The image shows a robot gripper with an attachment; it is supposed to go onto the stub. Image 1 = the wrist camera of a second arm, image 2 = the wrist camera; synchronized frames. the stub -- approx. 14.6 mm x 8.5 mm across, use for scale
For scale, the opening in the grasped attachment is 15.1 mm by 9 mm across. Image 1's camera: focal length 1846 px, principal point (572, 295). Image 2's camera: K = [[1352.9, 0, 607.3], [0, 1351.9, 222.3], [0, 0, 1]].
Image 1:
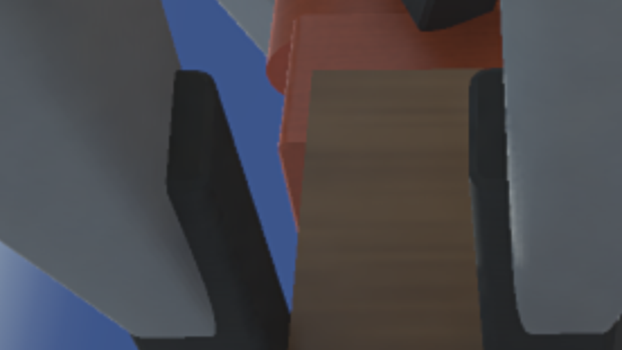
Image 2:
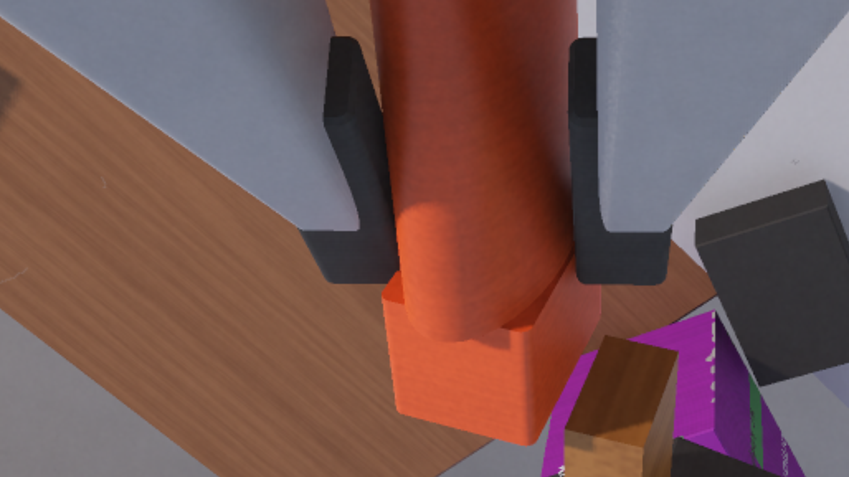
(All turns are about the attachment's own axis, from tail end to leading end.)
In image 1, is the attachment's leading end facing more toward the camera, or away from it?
Toward
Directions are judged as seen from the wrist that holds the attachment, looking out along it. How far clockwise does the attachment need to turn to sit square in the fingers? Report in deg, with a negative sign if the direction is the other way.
-19
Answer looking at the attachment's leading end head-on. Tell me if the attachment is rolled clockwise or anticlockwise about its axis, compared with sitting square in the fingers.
Anticlockwise
